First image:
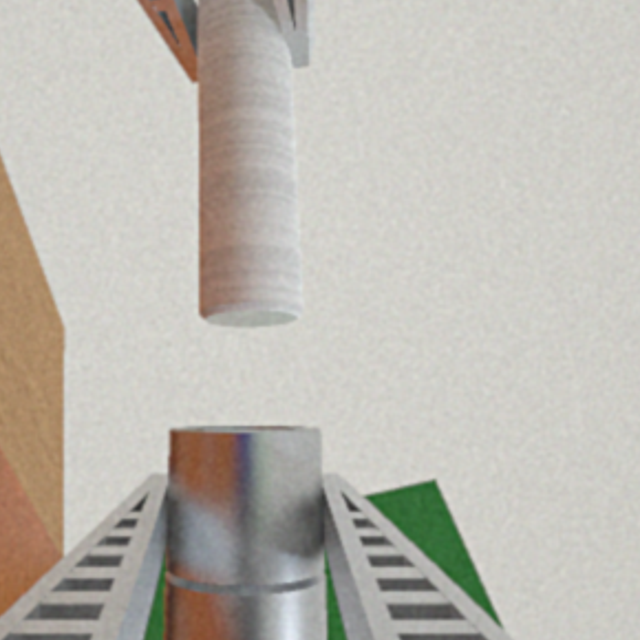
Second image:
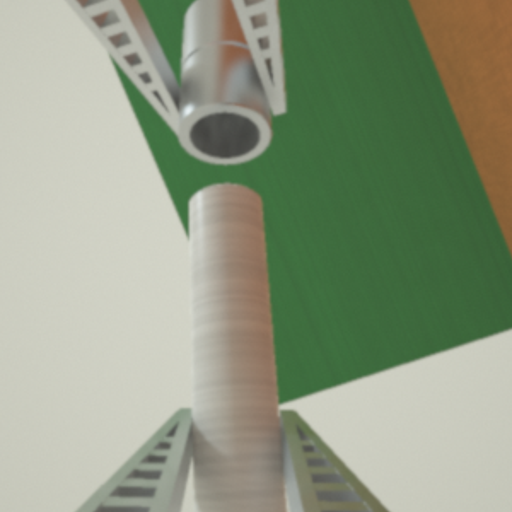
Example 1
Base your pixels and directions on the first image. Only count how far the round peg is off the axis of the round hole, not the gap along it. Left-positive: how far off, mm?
-1 mm

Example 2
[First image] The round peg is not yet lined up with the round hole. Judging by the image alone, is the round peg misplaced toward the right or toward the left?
Toward the right

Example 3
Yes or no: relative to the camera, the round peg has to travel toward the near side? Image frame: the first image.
Yes

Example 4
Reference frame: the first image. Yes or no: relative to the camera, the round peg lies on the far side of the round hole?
Yes

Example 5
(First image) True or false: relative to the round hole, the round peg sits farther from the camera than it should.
True

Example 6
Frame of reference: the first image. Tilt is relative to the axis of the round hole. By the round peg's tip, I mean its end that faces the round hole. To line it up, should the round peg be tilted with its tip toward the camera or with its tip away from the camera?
Tilt it 3° with its tip away from the camera.

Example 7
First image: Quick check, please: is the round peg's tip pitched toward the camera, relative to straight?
Yes

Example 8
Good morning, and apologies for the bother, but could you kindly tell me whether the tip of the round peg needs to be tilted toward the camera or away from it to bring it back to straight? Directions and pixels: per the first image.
Away
